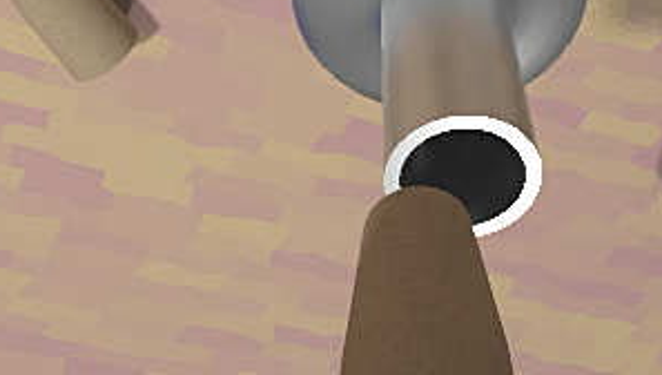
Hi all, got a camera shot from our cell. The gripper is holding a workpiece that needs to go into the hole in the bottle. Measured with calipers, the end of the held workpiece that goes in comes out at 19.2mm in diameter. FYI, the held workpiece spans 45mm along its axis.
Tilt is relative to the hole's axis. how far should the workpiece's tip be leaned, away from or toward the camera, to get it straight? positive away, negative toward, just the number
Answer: -6°
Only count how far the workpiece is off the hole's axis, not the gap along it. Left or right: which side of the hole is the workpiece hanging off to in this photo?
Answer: left
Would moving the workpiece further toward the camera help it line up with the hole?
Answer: No
